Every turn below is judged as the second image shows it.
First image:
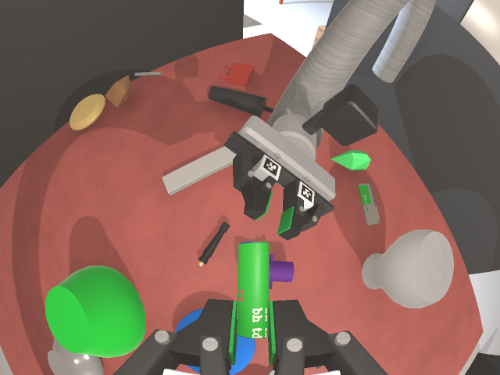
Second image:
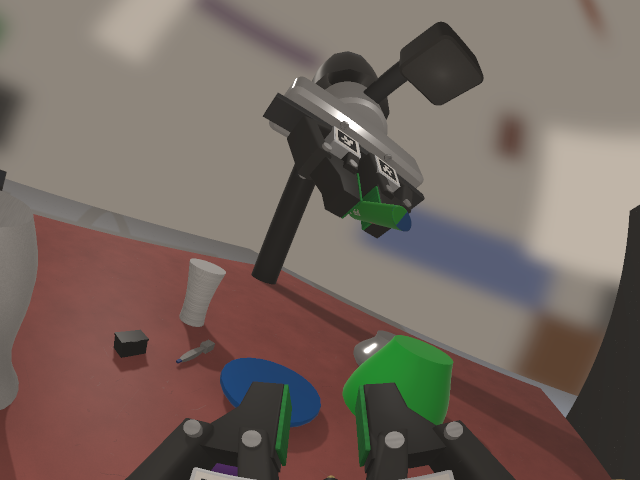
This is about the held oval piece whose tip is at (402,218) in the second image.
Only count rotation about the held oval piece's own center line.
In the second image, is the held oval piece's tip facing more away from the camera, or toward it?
toward

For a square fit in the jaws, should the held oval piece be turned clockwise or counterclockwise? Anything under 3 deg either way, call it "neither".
counterclockwise
